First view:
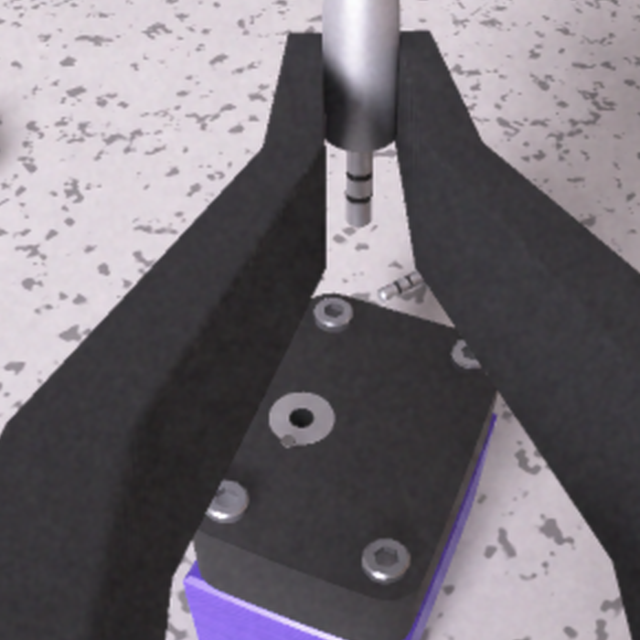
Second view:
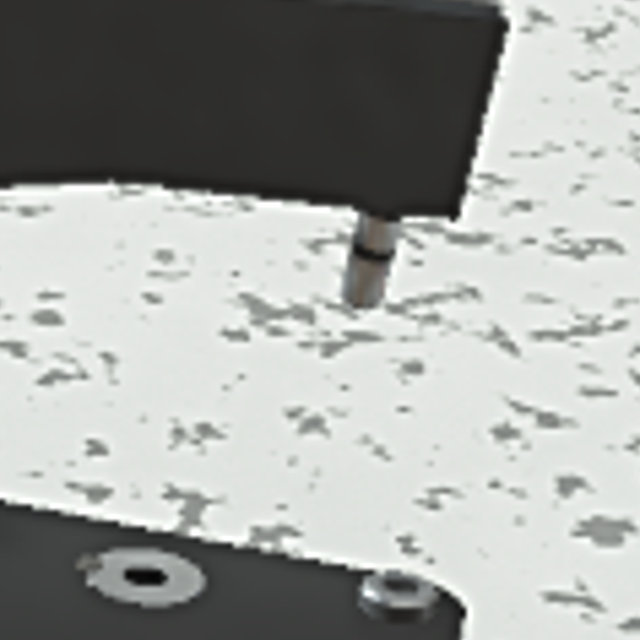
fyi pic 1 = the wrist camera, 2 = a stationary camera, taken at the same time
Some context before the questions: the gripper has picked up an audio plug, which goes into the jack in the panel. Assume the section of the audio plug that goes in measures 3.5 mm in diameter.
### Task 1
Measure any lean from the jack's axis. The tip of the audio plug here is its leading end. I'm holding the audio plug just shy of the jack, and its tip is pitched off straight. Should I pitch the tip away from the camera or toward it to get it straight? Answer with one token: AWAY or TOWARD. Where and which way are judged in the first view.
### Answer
AWAY
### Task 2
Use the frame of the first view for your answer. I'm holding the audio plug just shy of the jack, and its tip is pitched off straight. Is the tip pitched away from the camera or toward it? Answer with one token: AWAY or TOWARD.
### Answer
TOWARD
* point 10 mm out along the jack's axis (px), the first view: [301, 377]
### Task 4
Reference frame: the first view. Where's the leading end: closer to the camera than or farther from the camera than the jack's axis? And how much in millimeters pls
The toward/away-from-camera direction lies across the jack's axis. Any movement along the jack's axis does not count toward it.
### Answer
13 mm farther
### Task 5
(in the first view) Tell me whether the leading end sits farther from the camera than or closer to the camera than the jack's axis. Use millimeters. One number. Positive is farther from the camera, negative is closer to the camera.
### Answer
+13
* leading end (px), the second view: [358, 304]
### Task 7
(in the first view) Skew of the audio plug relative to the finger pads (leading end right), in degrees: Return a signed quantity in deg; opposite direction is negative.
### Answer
0.0
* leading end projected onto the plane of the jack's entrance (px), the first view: [351, 352]
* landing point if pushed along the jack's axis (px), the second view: [318, 622]
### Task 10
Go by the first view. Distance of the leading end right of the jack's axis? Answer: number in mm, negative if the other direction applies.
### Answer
+7
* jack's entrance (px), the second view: [145, 576]
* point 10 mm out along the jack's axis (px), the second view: [157, 466]
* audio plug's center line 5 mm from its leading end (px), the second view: [373, 245]
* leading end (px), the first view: [358, 222]
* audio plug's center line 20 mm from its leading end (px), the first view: [360, 91]
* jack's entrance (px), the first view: [301, 418]
